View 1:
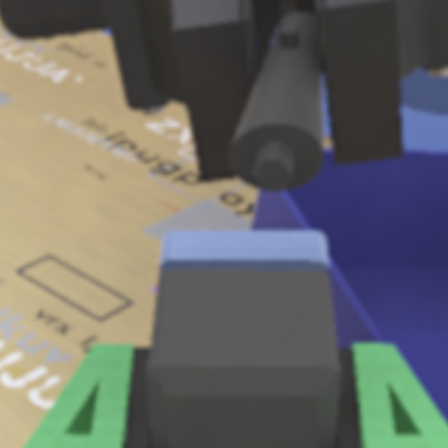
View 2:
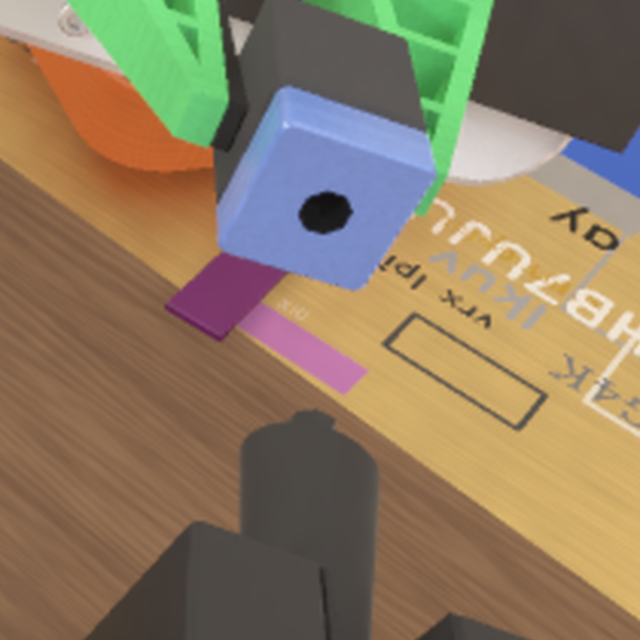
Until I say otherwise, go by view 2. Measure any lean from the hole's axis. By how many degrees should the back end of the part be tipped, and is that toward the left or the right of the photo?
5.2°, toward the right.

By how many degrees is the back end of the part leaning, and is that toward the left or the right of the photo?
5.2°, toward the left.

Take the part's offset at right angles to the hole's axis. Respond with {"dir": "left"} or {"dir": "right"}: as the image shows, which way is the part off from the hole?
{"dir": "left"}

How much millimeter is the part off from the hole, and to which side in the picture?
3.6 mm to the left

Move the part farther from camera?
Yes

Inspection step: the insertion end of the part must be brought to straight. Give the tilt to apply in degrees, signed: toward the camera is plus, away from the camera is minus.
3.0°
